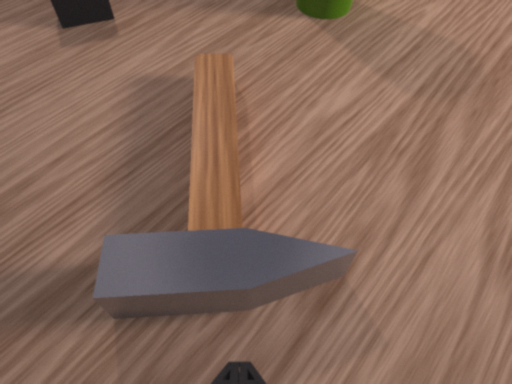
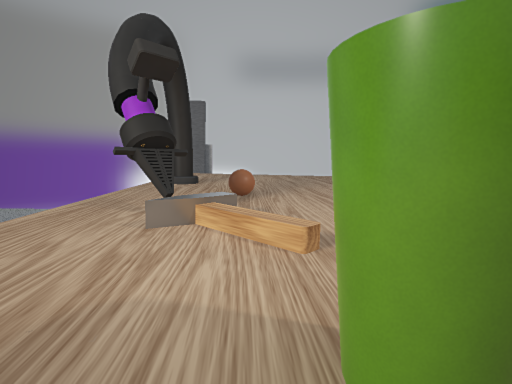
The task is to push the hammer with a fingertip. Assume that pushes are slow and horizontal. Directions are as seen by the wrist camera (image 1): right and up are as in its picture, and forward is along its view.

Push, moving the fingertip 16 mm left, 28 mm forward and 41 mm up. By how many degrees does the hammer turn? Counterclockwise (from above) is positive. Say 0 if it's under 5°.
0

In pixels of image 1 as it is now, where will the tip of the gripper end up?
(207, 258)

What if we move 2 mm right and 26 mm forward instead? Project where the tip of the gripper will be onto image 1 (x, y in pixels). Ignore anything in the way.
(246, 349)

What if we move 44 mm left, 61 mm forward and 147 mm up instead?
(164, 54)

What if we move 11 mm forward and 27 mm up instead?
(240, 298)

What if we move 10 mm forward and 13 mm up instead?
(241, 335)

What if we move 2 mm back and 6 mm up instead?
(239, 364)
